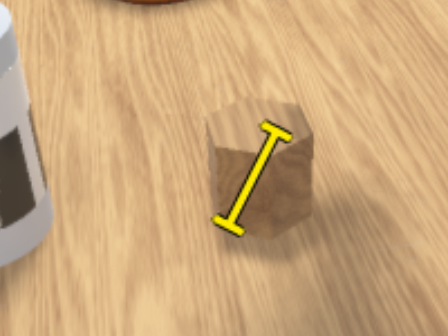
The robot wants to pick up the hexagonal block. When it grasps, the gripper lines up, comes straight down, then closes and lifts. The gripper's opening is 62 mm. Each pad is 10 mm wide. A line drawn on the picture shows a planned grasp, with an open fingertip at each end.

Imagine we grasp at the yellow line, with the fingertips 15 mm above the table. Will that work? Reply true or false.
true
